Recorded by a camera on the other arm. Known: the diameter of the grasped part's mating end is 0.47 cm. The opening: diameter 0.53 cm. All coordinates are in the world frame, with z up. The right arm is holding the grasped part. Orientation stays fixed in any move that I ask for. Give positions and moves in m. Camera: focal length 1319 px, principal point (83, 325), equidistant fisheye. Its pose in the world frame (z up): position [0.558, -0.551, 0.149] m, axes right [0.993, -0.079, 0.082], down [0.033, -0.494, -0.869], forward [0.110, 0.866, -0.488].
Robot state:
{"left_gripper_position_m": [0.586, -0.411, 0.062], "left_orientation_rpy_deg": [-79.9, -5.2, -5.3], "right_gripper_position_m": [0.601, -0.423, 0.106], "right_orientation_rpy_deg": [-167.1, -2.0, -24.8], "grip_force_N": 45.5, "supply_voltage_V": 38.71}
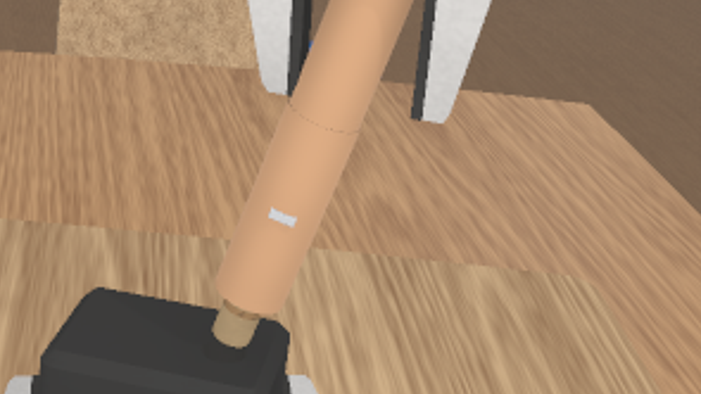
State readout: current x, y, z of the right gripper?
[0.601, -0.423, 0.106]

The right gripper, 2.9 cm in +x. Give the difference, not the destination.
[0.029, 0.000, 0.000]
